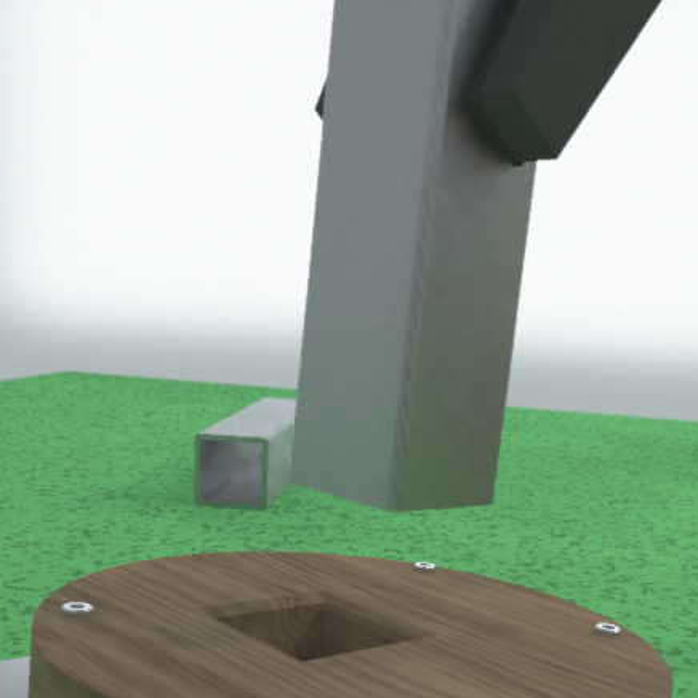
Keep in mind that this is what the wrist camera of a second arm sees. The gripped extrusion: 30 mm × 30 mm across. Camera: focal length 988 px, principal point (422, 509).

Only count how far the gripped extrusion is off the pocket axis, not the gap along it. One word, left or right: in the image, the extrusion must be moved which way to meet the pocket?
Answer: left
